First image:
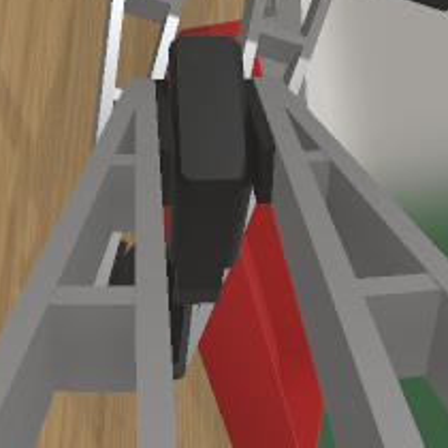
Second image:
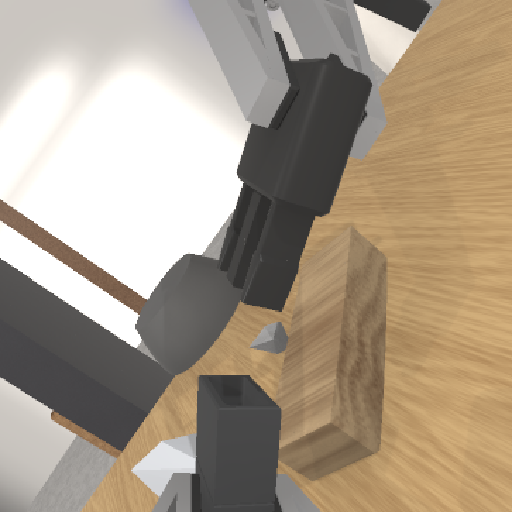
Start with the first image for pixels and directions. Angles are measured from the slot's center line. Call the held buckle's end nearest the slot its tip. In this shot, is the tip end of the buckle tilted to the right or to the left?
It's tilted to the right.
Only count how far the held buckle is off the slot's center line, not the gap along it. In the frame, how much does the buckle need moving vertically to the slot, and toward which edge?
6 mm, toward the bottom edge
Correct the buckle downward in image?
Yes
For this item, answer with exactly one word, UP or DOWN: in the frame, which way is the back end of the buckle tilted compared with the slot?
UP
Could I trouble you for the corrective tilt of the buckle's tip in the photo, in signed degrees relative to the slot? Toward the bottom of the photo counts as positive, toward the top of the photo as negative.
-16°
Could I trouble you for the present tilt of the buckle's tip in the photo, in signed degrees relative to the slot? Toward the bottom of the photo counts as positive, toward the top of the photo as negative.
+16°
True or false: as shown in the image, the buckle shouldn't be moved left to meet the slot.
False
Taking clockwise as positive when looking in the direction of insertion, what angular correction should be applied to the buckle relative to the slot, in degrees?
6°
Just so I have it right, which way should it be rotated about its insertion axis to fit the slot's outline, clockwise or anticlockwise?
Clockwise
